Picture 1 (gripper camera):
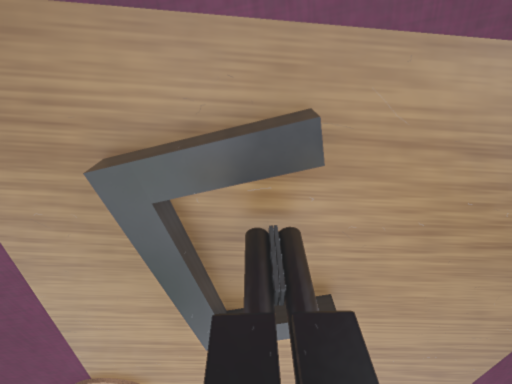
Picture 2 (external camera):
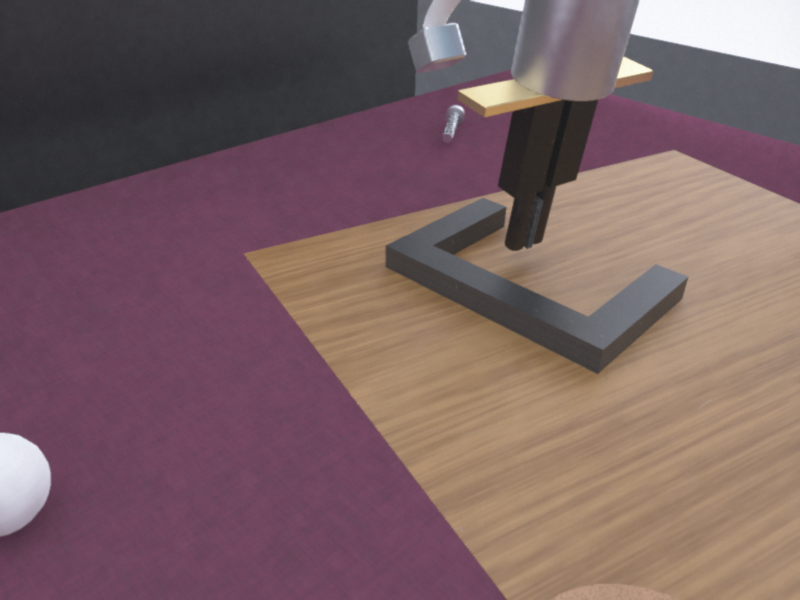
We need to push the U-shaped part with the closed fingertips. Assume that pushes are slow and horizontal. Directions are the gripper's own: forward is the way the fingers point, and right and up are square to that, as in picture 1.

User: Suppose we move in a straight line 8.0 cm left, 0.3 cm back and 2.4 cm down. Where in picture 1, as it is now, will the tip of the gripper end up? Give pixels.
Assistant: (138, 267)

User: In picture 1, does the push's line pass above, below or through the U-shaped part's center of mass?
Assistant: Above it

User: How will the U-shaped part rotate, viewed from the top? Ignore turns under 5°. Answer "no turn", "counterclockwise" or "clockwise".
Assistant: counterclockwise
